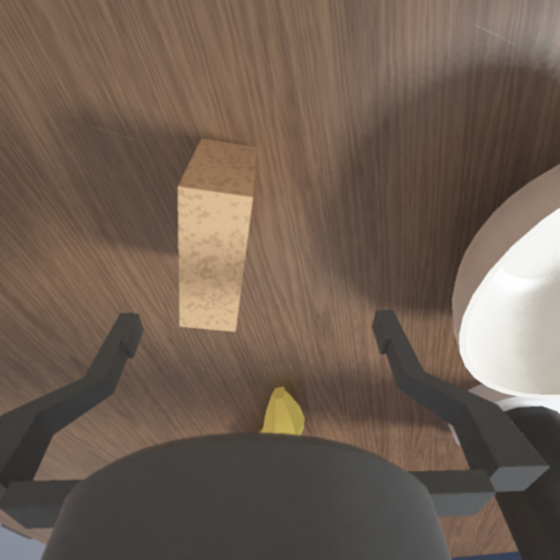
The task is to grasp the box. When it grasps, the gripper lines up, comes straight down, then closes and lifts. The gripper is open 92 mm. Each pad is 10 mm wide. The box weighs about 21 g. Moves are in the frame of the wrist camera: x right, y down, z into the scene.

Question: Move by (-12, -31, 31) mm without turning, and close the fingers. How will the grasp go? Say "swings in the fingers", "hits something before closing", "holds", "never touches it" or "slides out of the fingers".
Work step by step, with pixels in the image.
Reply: Open fingertips: (142, 250) and (331, 248)
Their height above the table: 17 mm
Way in: clear.
The fingers overlap it by 35 mm from their tips.
Width at the pads: 24 mm
Once gripped, the pads press on it head-on.
Weight: about 21 g
Center of mass: (218, 235), 13 mm horizontally from the middle of where it's gripped
The pads can hold that.
Answer: holds
